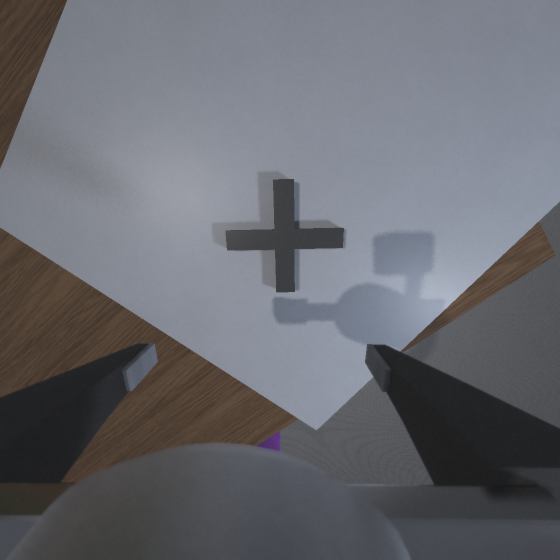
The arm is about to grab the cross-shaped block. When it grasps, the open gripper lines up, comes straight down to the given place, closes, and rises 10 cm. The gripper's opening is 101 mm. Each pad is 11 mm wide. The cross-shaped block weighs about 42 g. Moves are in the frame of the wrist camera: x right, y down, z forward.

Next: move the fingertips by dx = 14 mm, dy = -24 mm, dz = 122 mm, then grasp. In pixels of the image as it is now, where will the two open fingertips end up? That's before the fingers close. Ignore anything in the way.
(236, 290) and (332, 290)

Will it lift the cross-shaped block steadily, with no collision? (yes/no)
yes
